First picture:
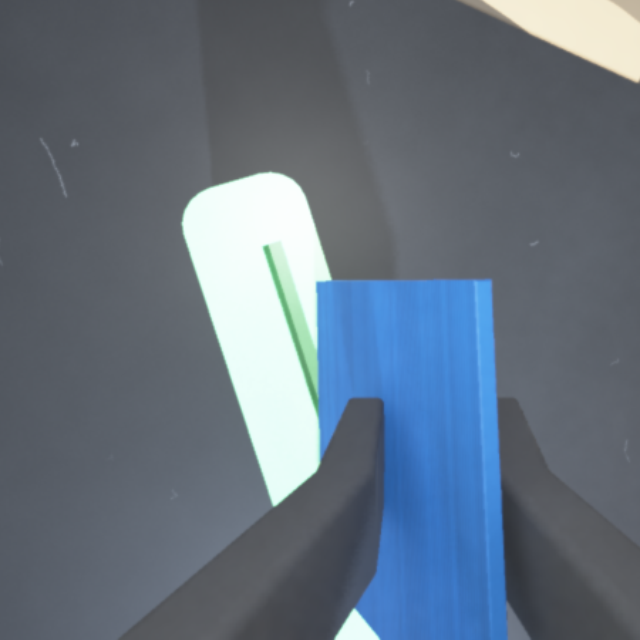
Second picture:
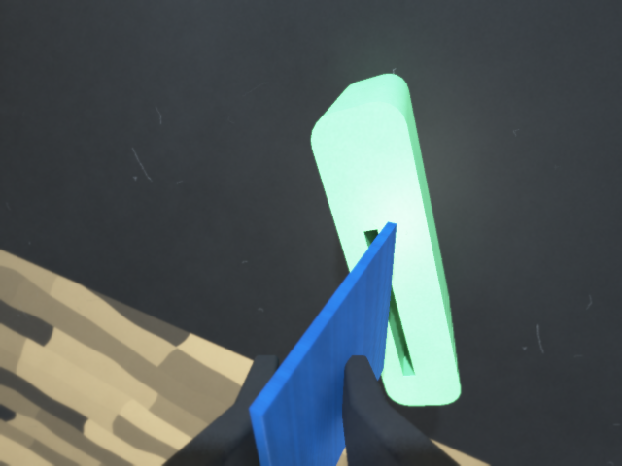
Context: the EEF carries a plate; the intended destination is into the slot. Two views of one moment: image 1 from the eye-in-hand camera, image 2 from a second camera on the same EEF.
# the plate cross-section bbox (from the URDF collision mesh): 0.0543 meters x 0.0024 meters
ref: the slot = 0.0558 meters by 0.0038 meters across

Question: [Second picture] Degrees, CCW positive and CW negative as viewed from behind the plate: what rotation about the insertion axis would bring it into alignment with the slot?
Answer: 17°

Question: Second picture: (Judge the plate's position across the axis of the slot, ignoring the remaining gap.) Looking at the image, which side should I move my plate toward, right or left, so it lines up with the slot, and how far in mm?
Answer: Right, 2 mm

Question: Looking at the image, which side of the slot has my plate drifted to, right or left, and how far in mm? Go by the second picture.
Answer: Left, 2 mm

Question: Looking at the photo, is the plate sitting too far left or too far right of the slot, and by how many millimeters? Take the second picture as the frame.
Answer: Too far left, 2 mm

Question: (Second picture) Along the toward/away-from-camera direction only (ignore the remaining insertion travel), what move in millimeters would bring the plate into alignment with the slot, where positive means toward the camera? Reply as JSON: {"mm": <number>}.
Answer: {"mm": -8}

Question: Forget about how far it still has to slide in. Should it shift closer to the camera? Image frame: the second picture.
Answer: No

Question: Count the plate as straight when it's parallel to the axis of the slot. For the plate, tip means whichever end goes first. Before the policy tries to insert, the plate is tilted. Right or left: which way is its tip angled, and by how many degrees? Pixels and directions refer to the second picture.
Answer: Right, 17 degrees

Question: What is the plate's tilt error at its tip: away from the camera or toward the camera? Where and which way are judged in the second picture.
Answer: The tip is off by 5° toward the camera.
